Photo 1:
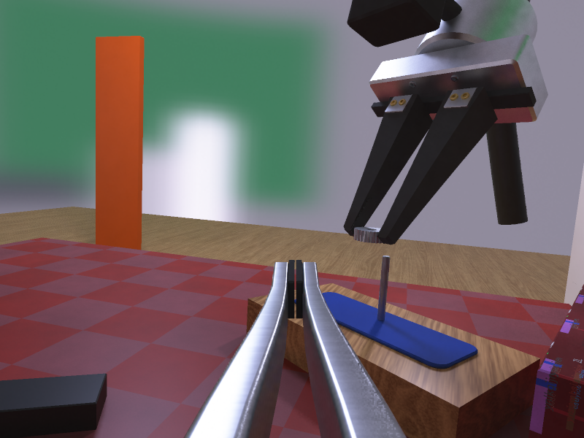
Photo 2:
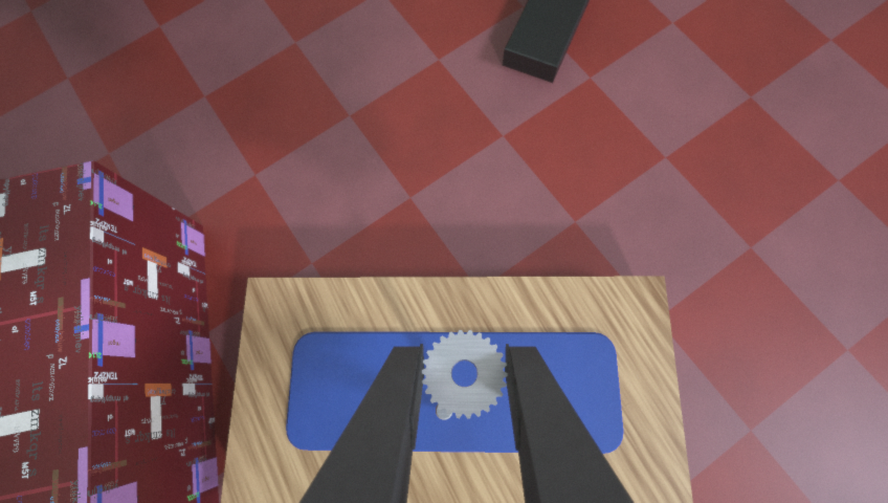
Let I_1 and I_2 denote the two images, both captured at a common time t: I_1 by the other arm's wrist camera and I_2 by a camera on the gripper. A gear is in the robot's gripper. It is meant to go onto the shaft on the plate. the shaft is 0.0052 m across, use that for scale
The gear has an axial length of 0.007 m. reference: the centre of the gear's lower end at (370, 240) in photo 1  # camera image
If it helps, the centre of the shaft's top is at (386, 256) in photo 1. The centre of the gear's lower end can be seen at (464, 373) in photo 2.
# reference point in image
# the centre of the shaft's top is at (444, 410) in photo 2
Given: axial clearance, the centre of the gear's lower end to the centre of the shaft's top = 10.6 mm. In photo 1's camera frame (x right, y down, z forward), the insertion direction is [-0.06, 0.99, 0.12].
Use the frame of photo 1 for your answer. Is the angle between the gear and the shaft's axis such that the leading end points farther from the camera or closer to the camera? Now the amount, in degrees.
0°
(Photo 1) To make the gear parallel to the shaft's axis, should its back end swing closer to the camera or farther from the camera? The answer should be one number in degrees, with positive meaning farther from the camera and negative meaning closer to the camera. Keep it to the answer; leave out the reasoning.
0
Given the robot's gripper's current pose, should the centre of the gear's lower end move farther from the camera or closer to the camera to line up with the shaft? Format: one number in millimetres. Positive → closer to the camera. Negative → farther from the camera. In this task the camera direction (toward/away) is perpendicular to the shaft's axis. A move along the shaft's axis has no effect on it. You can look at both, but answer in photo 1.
-4
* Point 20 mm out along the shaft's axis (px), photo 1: (388, 226)
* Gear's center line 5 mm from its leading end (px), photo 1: (371, 232)
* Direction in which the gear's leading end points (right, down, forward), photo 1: [-0.06, 0.99, 0.12]
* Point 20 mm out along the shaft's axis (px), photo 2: (440, 415)
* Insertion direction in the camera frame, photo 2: [0.04, 0.27, 0.96]
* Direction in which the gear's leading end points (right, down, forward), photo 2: [0.04, 0.27, 0.96]
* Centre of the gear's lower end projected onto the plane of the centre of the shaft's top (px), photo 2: (464, 374)
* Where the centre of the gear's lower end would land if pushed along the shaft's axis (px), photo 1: (369, 255)
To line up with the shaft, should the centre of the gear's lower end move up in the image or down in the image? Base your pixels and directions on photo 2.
Down
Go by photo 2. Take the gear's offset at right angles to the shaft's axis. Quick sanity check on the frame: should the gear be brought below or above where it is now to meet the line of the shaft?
Below
